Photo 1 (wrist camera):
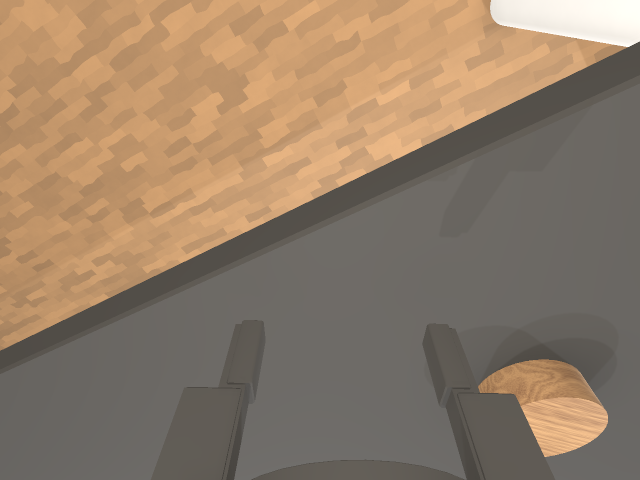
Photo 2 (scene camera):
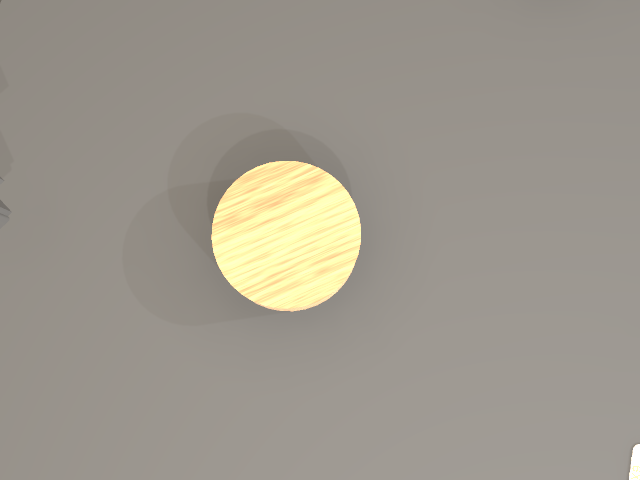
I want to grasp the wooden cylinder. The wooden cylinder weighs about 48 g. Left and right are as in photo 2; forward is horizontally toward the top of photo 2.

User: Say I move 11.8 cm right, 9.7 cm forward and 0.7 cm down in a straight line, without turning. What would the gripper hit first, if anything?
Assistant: Nothing
